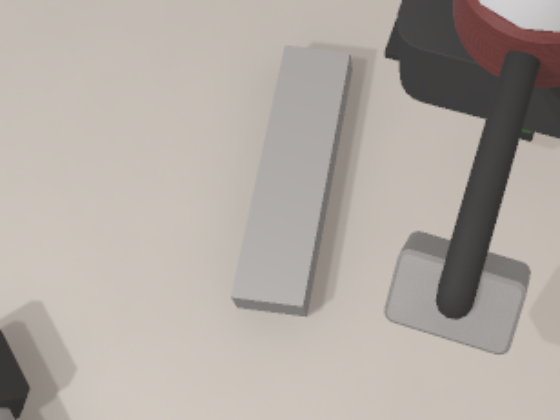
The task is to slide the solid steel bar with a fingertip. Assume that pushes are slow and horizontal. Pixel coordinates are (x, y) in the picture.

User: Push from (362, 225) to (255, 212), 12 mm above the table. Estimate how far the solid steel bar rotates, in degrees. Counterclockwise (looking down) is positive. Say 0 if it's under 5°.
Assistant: -33
